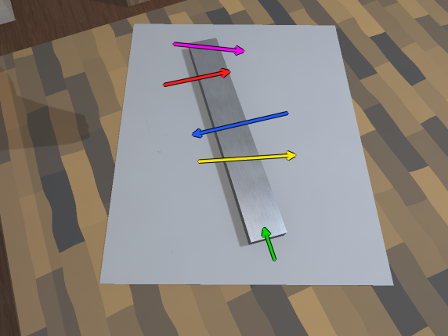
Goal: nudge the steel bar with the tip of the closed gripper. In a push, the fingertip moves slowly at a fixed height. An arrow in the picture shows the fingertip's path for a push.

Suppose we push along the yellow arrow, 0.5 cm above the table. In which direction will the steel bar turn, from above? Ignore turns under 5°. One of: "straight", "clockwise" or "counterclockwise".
counterclockwise
